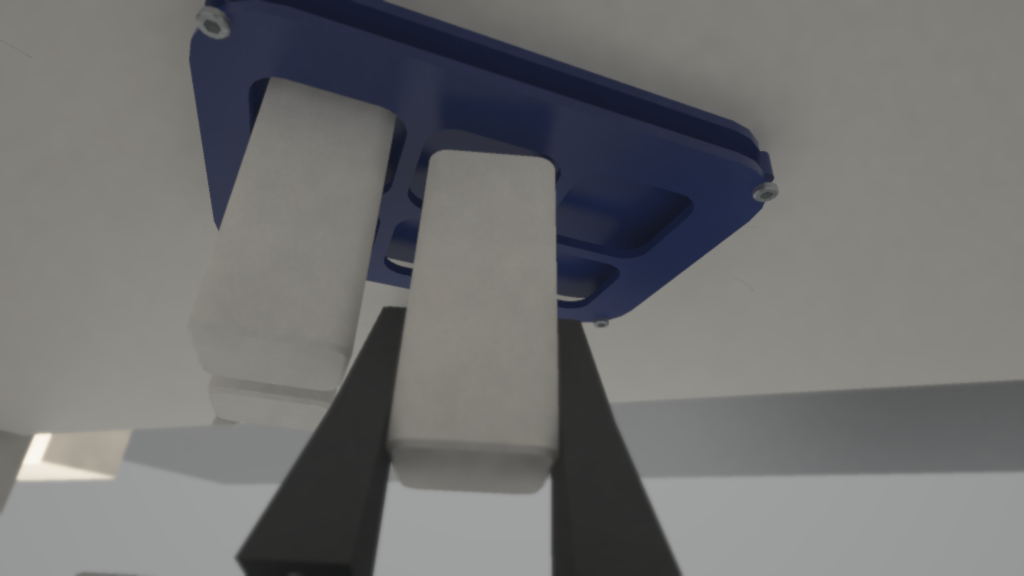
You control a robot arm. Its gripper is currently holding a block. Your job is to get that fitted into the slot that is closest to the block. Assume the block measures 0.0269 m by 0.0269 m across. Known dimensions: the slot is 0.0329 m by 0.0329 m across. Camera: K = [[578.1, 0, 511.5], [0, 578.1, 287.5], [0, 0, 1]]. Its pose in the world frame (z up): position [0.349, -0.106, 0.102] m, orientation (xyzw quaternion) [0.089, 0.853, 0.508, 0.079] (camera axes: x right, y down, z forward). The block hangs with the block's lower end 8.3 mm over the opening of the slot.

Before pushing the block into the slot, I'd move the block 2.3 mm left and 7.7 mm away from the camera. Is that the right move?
Not yet. Swing the block's back end 5° away from the camera, pivoting on its tip. Roll it 16° clockwise, as seen from its back end. Then make that move, and guide it straight in.
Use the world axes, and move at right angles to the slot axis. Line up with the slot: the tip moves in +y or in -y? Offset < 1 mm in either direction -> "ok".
+y
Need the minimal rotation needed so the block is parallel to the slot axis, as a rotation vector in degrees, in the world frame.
[-5, 2, 0]
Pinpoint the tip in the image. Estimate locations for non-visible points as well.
(490, 194)
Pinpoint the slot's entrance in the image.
(481, 185)
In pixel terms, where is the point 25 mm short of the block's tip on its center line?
(484, 285)
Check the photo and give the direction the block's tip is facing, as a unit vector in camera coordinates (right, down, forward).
[0.03, -0.84, 0.55]
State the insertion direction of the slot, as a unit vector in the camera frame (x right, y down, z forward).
[0.04, -0.88, 0.47]
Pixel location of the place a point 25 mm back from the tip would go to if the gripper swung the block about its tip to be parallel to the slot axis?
(483, 291)
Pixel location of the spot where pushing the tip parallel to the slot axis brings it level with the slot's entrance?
(492, 165)
